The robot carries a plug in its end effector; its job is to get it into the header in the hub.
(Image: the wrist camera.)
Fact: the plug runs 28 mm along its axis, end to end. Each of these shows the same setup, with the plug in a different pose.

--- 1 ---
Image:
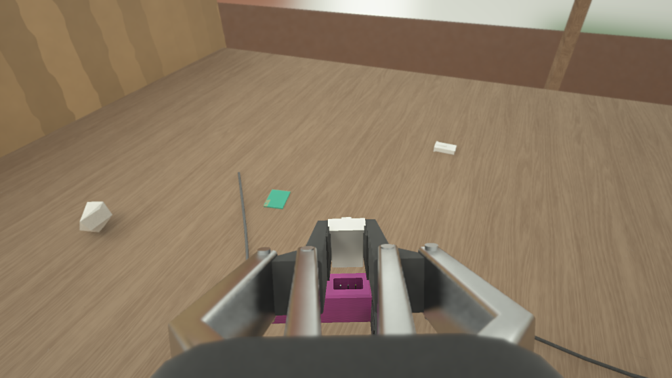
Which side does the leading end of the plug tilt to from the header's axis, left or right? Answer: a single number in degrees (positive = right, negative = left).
0
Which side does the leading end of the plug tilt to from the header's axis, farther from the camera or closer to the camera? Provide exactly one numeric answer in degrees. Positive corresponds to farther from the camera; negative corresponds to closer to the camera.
0
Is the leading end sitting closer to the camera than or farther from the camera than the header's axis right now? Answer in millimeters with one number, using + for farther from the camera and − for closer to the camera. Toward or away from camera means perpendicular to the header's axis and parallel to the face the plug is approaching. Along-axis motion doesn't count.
0.0
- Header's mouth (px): (348, 283)
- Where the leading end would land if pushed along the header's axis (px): (348, 283)

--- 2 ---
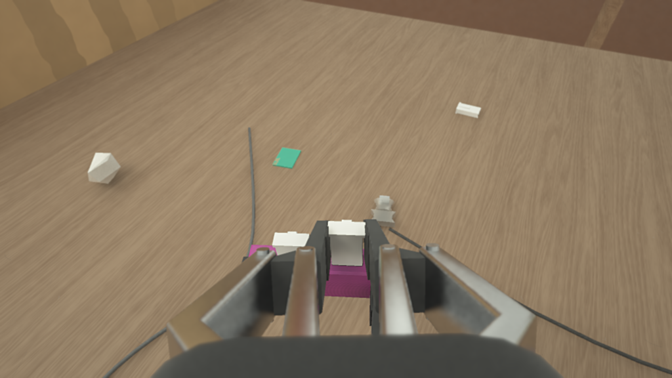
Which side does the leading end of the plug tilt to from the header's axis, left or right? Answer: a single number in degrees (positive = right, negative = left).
0
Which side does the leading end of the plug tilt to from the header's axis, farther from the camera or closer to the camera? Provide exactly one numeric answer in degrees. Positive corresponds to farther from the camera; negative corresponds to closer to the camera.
0
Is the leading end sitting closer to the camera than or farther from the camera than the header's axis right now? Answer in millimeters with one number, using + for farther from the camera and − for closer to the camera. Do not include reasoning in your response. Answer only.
-0.2
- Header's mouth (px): (347, 259)
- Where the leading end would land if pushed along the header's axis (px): (347, 259)
